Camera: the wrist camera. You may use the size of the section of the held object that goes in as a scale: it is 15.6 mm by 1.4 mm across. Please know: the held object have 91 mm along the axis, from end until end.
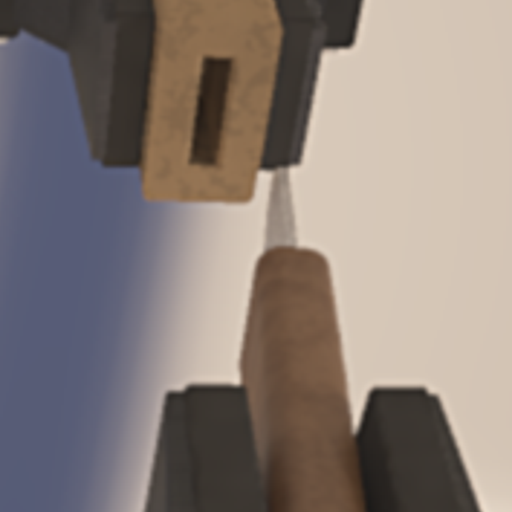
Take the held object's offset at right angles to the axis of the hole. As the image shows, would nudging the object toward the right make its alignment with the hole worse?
Yes

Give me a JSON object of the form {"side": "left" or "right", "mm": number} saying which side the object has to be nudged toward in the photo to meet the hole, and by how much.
{"side": "left", "mm": 6.0}

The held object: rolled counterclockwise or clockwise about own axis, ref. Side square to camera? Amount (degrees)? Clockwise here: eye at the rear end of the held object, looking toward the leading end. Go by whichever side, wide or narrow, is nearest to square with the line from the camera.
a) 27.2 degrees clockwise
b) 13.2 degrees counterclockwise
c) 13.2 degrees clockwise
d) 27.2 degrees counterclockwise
c

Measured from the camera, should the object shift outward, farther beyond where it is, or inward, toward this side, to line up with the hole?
Inward

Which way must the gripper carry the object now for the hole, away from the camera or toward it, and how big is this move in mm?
Toward the camera, 6.8 mm.

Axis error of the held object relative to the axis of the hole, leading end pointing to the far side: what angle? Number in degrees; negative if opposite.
11.5

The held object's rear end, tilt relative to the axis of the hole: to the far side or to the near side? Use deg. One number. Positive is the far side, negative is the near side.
-11.5
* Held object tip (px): (271, 193)
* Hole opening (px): (210, 115)
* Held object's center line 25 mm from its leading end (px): (281, 287)
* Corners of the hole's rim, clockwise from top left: (203, 59), (233, 60), (217, 168), (188, 168)
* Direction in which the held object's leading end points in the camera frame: [0.19, -0.44, 0.88]
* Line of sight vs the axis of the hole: 34.9 degrees
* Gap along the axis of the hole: 1.17 cm
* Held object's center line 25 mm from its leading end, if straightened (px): (300, 316)
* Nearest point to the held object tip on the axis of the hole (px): (220, 164)
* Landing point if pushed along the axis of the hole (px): (259, 144)
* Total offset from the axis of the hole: 0.90 cm
